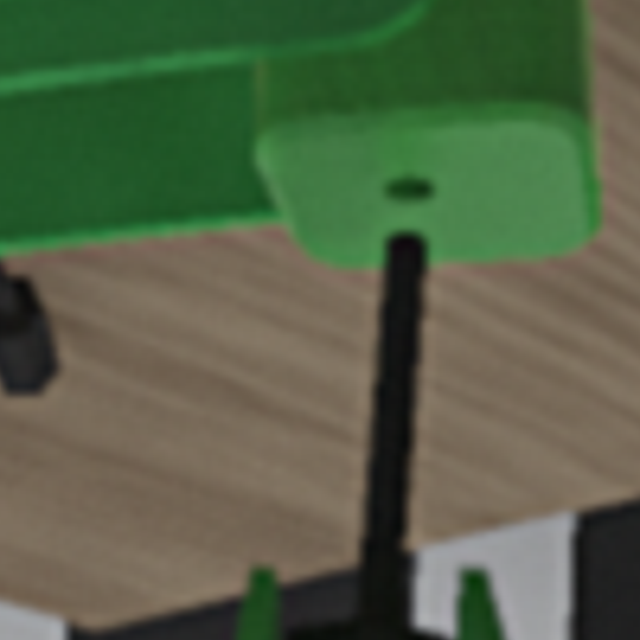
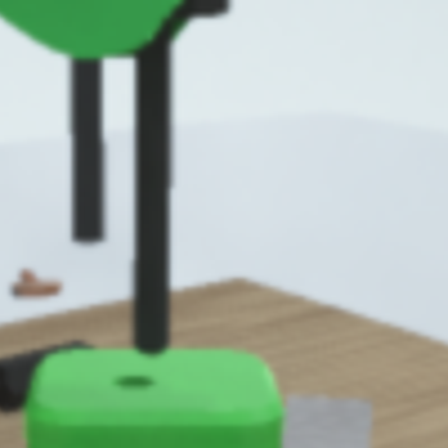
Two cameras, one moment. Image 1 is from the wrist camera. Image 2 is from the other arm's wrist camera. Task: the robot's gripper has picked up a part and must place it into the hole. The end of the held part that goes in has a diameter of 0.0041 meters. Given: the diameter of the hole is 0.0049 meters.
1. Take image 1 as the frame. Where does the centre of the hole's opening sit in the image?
(409, 190)
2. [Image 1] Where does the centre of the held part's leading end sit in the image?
(407, 235)
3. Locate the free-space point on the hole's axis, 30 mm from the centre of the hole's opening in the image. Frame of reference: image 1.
(410, 501)
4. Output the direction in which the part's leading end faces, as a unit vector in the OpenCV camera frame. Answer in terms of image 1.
[0.08, -0.97, 0.21]
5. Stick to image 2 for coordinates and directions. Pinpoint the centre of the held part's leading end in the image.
(151, 351)
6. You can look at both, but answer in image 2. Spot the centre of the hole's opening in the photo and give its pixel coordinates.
(134, 381)
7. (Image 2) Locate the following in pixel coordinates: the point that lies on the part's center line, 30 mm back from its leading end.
(153, 88)
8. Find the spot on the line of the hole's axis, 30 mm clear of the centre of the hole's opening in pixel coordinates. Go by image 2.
(134, 119)
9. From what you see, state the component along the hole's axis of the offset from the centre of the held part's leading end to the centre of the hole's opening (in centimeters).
0.4 cm
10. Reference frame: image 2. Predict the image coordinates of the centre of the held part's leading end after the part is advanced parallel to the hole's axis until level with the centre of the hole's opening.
(150, 383)
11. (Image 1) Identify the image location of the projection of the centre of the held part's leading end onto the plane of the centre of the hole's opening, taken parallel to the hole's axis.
(407, 200)
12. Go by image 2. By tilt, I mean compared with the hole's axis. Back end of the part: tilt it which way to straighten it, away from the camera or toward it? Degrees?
Away from the camera, 4°
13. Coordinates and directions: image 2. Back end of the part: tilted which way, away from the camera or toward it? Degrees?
Toward the camera, 4°
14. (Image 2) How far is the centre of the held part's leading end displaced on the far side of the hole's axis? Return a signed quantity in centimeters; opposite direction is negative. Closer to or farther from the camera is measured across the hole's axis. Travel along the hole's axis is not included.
0.0
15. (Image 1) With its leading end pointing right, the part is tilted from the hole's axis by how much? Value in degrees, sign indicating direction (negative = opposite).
4
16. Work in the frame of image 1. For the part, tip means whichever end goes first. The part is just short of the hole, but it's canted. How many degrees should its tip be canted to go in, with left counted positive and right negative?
+4°
